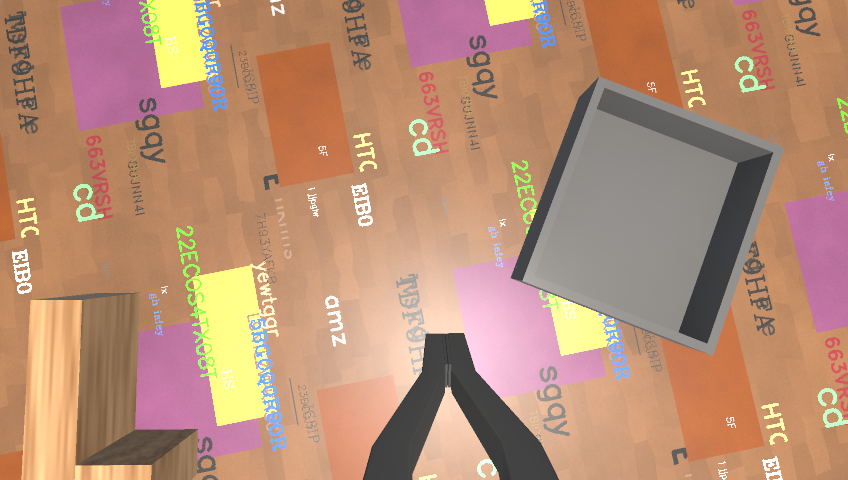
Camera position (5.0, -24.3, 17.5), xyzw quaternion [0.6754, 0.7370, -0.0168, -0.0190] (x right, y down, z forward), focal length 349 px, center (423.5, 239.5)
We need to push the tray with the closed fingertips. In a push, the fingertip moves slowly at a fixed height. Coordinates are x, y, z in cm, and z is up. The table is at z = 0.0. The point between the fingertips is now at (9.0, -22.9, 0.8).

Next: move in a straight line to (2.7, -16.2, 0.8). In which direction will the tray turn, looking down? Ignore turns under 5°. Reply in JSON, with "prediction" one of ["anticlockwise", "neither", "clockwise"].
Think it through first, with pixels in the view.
The push goes from (444, 344) to (594, 224).
In the view, it goes mostly right.
The center of mass is at (635, 217).
The push's line passes above the center of mass.
Pushing right, above the center of mass, turns it clockwise.
Answer: {"prediction": "clockwise"}
